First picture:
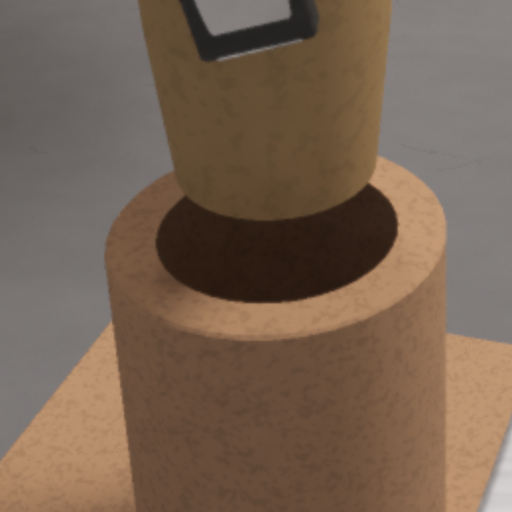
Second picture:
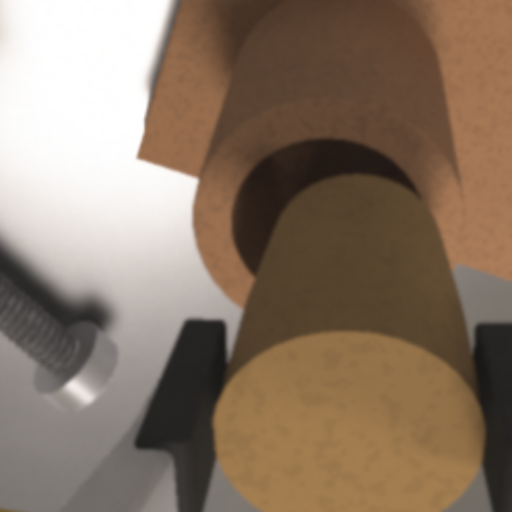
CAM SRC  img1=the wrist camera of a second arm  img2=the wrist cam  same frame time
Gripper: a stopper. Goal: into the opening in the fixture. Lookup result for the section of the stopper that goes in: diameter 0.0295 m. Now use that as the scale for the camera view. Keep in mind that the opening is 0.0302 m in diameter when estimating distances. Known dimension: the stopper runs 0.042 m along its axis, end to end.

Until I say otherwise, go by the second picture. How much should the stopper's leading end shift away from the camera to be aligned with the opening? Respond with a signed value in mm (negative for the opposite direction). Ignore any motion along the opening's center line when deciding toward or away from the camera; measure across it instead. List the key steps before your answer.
The second picture: leading end at [357, 251], opening at [328, 227]
The first picture: leading end at [277, 162], opening at [278, 229]
Let g be the gap along the axis, d the offset away from the second picture's camera, and s the offset to the right in the second picture
s ≈ 4.6 mm
In the second picture it looks 3.2 mm out along the axis: 0.49 g + 0.87 d - 0.03 s = 3.2
In the first picture it looks 8.4 mm out along the axis: 0.82 g - 0.07 d + 0.57 s = 8.4
Solving: g = 7.0 mm, d = -0.1 mm
Answer: 0.1

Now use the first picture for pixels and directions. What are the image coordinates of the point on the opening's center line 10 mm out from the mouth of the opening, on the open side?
[274, 161]

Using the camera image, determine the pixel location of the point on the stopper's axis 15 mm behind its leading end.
[271, 59]

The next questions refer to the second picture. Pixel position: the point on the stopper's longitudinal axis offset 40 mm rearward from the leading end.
[349, 429]

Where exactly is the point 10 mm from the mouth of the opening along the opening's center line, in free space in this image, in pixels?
[325, 261]

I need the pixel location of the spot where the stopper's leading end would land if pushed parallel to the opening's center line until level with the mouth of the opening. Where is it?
[357, 227]

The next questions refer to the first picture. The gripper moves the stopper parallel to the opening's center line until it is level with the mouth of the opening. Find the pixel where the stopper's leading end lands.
[280, 208]

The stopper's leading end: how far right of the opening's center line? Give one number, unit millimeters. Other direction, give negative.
0.3
